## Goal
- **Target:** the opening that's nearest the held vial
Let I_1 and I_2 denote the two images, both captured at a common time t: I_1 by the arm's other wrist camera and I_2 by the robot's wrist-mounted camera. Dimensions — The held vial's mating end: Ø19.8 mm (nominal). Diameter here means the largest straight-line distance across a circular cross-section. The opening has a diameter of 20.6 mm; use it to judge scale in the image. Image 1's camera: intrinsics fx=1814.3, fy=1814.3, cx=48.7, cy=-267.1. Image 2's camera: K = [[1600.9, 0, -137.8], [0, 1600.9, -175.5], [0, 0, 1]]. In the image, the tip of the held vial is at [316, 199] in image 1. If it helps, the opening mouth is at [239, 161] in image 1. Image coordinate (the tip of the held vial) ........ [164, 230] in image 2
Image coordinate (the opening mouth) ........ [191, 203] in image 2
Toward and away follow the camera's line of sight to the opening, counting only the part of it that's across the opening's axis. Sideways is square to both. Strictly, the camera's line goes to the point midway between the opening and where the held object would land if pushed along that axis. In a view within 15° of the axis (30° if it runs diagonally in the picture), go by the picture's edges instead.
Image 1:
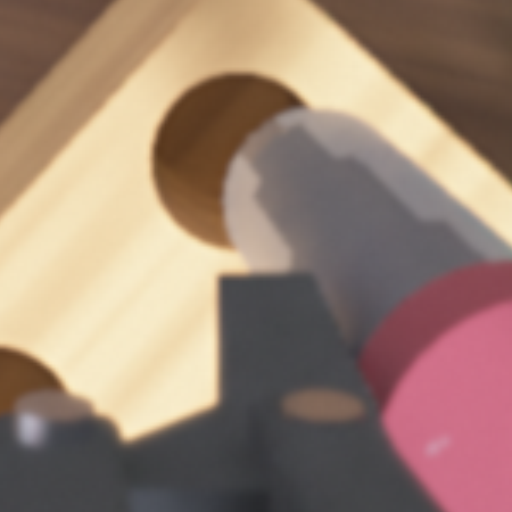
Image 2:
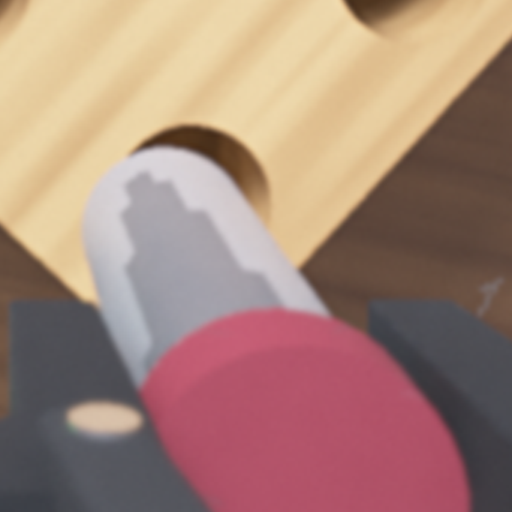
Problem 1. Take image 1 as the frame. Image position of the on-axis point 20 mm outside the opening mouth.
[262, 207]
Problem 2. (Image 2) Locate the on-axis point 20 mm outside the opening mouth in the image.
[225, 244]
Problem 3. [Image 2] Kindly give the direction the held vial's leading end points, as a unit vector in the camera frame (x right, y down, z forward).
[0.06, -0.02, 1.00]
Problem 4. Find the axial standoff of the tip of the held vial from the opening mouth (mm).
15.2
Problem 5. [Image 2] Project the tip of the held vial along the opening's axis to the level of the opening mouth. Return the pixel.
[142, 200]
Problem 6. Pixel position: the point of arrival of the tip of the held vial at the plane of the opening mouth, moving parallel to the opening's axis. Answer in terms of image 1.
[295, 164]
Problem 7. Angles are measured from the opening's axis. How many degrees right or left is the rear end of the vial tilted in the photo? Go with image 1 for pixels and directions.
3° right.
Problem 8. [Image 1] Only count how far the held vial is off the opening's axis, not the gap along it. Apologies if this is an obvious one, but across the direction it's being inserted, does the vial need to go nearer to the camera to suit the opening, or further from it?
nearer
